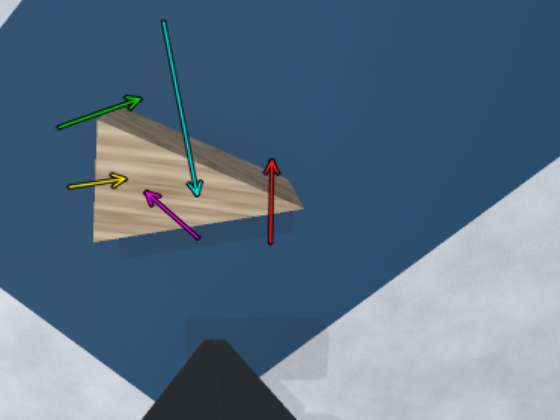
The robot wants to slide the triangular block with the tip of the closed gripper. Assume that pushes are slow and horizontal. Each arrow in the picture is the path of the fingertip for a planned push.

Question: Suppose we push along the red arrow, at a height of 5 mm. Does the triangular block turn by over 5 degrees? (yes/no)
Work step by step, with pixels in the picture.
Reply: The push goes from (270, 243) to (271, 160).
In the picture, it goes mostly up.
The center of mass is at (169, 178). Projected to the push's height, it's at (171, 169).
The push's line passes right of the center of mass.
Pushing up, right of the center of mass, turns it counterclockwise.
Answer: yes
